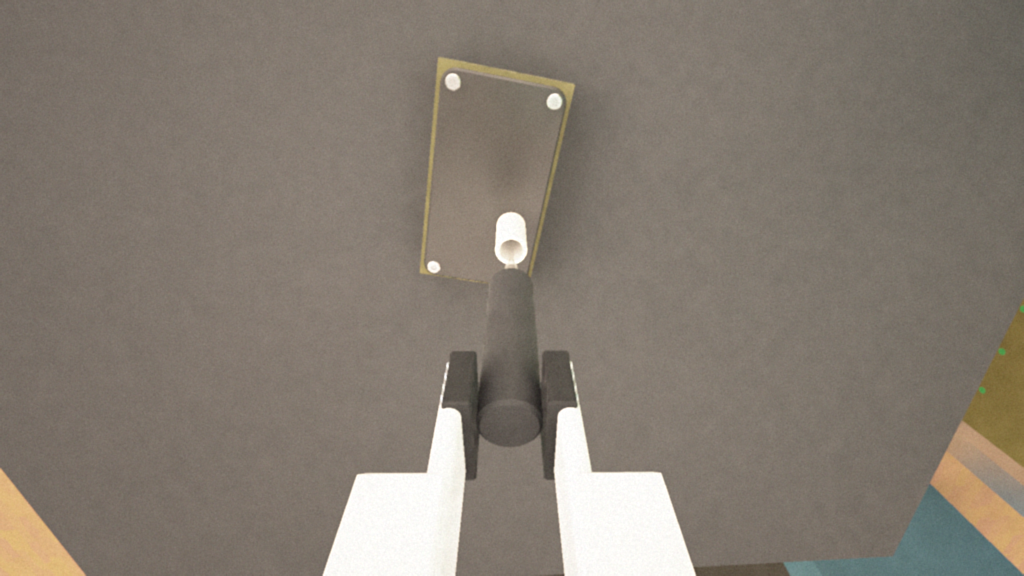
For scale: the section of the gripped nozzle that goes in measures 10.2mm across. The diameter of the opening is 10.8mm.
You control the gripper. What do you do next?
It's lined up and straight, so guide it straight in.

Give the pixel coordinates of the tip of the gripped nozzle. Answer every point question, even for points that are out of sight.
x=511, y=259

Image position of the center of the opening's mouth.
x=511, y=250

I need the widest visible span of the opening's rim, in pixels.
25

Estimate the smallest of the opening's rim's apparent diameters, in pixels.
22

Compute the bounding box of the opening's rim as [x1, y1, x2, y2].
[498, 239, 523, 261]

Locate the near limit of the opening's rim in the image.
x=511, y=239

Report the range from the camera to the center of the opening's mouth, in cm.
19.4 cm

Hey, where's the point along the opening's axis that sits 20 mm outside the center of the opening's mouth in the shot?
x=511, y=272

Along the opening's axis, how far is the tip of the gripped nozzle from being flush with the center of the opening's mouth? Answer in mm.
8.5 mm

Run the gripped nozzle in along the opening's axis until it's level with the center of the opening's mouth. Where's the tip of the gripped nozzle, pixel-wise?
x=511, y=250
